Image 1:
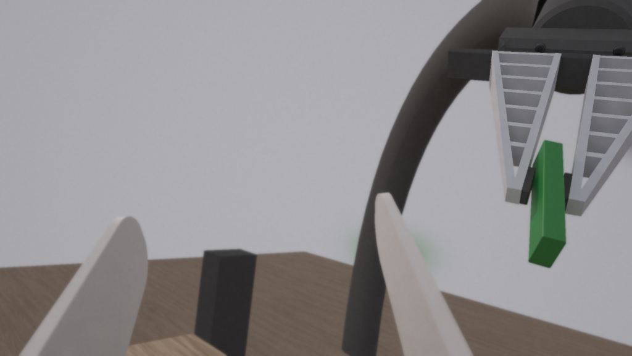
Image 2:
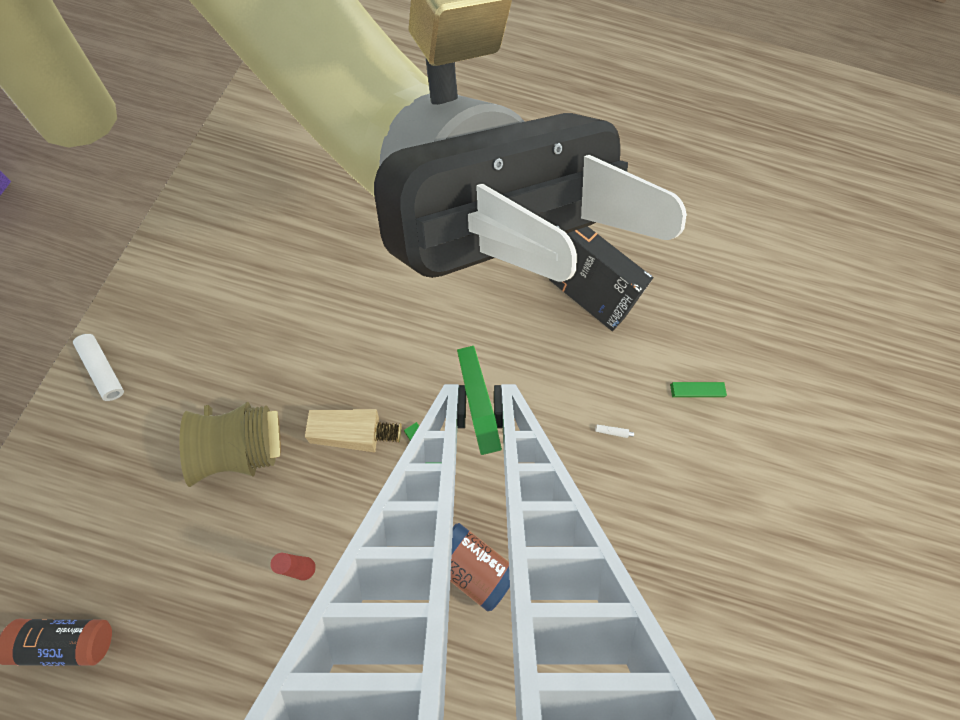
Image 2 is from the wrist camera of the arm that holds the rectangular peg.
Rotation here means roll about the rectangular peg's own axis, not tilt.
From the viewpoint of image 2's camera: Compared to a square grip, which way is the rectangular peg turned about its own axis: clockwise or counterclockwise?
Counterclockwise

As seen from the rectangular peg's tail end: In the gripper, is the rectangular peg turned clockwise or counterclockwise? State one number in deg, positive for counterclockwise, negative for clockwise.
+11

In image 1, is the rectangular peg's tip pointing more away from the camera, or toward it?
Toward

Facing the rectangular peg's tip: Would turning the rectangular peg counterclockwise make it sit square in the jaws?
Yes
